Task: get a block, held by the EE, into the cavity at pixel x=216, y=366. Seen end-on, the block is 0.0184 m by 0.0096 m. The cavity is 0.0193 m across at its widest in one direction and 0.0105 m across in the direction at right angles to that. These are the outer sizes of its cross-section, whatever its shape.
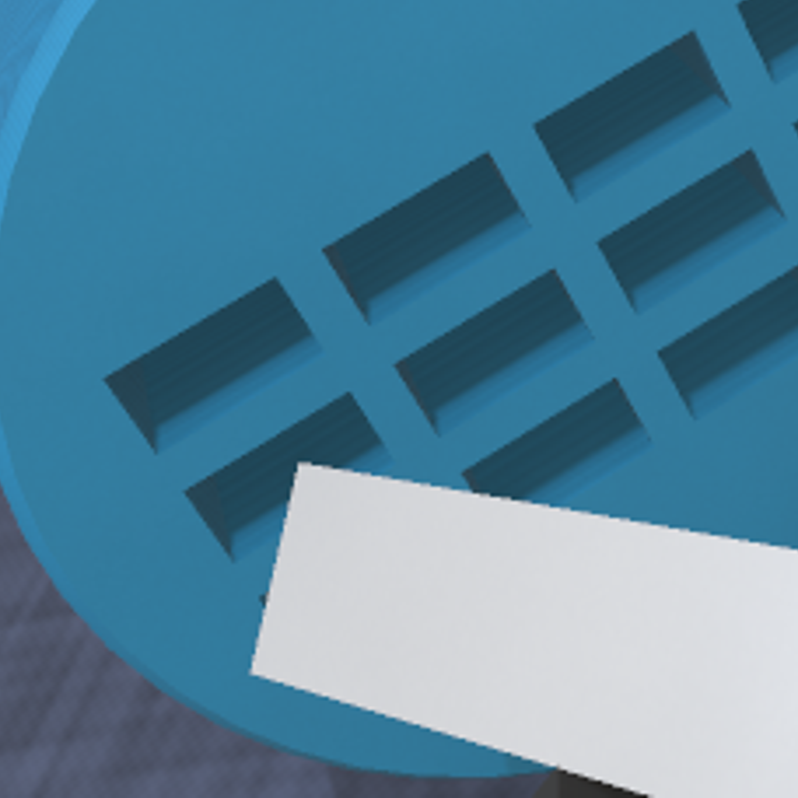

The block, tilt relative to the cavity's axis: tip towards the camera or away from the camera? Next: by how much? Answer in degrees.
13° away

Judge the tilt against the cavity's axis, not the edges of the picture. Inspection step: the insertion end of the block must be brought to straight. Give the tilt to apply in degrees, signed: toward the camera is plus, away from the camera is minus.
13°

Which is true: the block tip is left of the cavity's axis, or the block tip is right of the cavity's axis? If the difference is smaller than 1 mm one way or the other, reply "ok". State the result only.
Right

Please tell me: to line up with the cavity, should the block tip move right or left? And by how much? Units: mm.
3.7 mm left

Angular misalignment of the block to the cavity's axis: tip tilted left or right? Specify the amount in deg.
33° left

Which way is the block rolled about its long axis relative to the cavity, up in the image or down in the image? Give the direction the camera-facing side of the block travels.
Down

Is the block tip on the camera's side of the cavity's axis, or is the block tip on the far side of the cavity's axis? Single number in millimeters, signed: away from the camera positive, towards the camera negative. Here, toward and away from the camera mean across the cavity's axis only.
11.5

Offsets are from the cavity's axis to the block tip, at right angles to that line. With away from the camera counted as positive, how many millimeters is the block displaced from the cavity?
11.5 mm

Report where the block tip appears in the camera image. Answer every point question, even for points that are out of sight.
(312, 572)

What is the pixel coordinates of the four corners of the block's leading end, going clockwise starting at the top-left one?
(298, 467), (368, 482), (326, 675), (252, 667)

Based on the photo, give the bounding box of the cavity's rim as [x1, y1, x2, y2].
[102, 276, 326, 455]

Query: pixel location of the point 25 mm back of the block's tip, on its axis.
(500, 616)

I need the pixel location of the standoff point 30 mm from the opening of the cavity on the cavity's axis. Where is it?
(257, 534)

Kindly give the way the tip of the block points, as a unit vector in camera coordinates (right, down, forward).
[-0.73, 0.07, 0.68]

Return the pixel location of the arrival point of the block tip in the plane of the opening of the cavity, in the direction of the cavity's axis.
(278, 451)

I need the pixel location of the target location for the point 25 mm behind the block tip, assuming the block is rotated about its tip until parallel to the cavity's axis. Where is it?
(363, 753)
